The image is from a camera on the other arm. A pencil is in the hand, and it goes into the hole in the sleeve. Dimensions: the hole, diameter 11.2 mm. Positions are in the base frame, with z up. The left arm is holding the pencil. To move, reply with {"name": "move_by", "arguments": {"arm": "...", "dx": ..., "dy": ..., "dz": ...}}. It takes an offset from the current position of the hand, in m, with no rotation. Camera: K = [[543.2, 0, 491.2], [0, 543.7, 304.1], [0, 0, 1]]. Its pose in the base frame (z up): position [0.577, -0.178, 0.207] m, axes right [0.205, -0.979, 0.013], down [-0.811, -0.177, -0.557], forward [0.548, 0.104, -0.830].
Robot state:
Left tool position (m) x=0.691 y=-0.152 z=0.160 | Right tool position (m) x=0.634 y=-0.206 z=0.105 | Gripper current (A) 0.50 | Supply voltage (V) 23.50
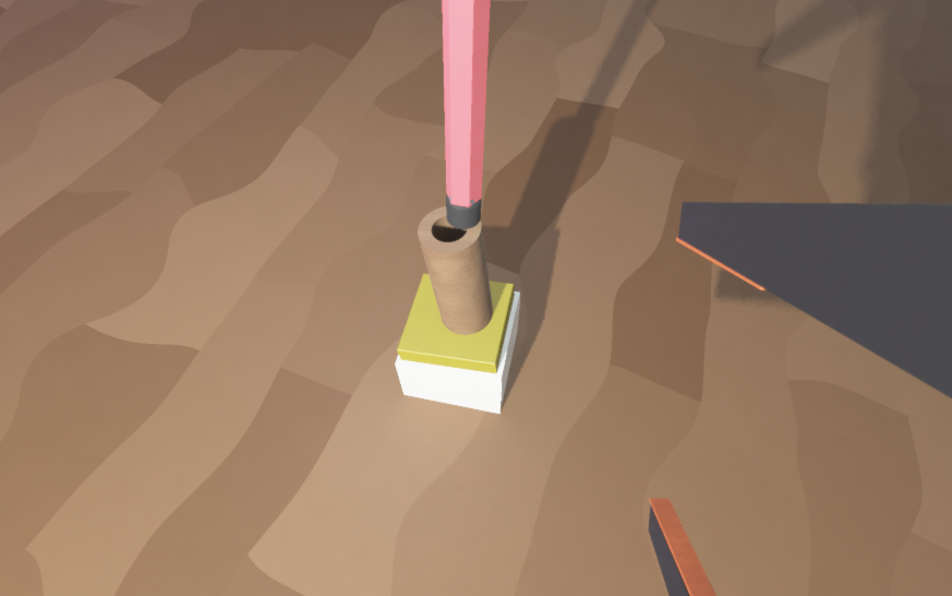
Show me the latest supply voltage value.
23.50 V
